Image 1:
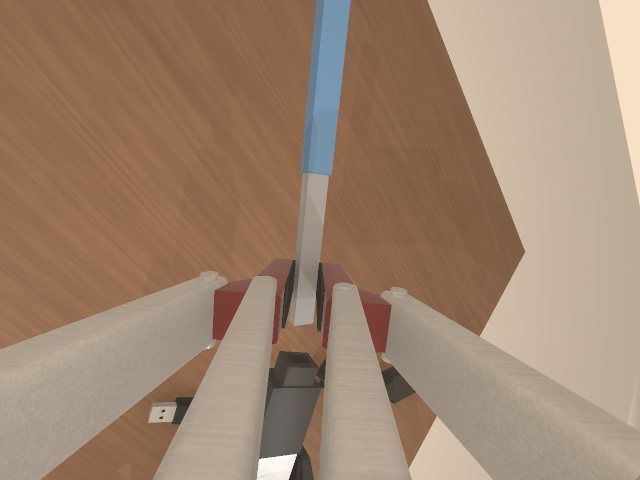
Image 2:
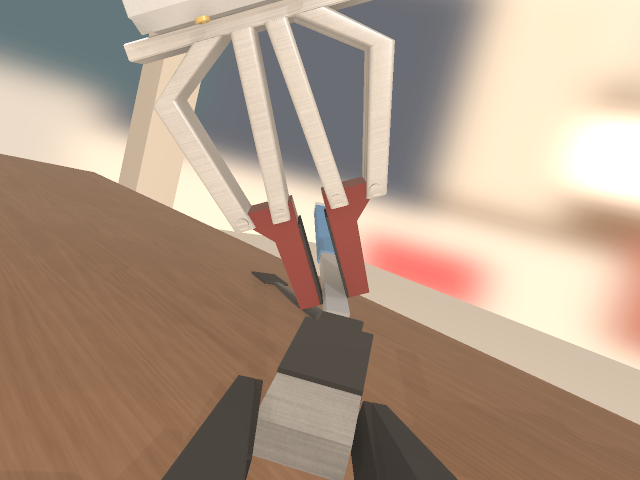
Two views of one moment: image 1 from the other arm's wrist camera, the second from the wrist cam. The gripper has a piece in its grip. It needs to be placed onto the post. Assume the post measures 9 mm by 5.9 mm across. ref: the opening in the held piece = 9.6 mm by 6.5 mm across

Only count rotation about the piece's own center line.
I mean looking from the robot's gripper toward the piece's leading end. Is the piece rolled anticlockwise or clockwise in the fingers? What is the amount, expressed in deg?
5° anticlockwise

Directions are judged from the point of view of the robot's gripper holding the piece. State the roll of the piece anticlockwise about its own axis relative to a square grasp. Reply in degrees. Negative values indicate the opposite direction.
5

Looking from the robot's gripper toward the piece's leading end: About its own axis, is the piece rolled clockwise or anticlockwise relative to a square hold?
anticlockwise

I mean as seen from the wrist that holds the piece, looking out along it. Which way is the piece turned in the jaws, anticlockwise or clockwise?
anticlockwise

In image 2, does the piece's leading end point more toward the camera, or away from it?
away
